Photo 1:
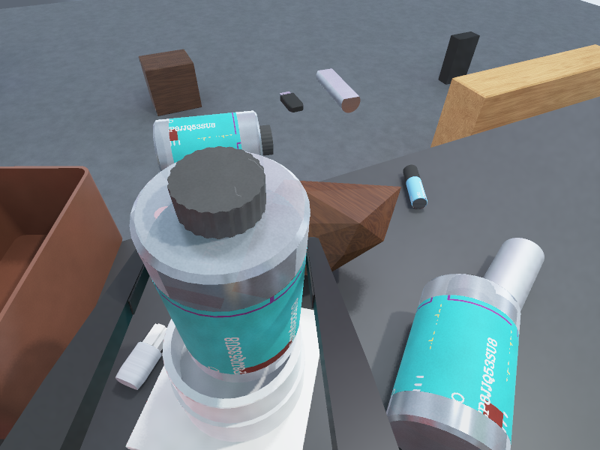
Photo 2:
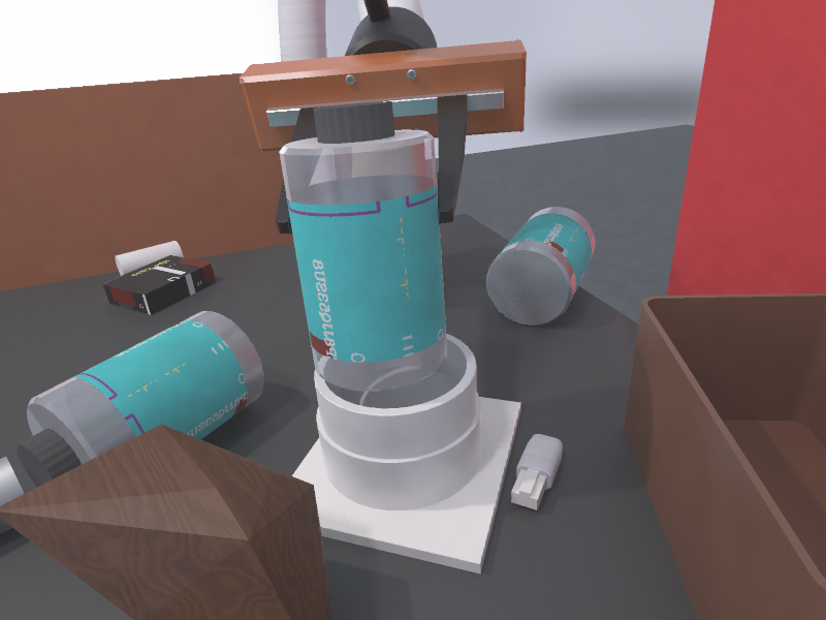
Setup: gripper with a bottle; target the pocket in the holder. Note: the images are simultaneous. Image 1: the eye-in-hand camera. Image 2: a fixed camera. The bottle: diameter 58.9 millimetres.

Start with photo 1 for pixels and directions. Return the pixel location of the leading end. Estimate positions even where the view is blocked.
(243, 325)

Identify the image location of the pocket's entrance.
(233, 335)

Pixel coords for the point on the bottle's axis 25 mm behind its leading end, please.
(239, 303)

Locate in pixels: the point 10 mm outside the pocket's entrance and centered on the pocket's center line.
(231, 325)

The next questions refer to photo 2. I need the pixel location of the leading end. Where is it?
(381, 359)

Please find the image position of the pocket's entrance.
(395, 364)

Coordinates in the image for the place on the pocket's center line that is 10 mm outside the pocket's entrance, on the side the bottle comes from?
(393, 345)

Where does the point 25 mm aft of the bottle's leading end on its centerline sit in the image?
(375, 307)

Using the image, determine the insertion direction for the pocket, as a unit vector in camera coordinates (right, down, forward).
[0.06, 0.89, 0.45]

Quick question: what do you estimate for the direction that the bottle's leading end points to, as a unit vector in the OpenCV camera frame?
[0.08, 0.92, 0.38]

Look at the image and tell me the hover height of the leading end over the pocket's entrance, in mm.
4.7

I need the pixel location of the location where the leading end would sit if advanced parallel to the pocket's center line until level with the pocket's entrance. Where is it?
(382, 368)

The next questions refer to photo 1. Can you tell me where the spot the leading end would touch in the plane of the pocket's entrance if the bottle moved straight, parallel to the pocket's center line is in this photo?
(244, 330)

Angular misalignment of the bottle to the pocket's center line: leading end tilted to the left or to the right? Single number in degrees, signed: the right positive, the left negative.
0

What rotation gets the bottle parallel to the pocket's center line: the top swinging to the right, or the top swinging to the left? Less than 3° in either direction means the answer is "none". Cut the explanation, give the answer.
none

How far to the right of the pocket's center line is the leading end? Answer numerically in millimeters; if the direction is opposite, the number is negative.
6.0

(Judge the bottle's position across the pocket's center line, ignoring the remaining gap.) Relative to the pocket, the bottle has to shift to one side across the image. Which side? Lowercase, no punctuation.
left

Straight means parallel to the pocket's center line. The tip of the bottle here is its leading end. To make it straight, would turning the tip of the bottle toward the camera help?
Yes

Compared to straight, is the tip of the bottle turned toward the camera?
No

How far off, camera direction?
1.2 mm too far from the camera.

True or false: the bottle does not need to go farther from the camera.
True

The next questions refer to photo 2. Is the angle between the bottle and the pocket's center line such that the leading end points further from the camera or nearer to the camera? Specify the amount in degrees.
5° nearer

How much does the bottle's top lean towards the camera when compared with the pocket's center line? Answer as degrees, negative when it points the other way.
-5

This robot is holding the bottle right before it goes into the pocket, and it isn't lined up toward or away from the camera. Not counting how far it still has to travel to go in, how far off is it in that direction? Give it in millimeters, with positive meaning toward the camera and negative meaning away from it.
+1.8 mm

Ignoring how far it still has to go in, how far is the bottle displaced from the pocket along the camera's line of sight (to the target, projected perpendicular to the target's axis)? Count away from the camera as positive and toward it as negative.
-1.8 mm
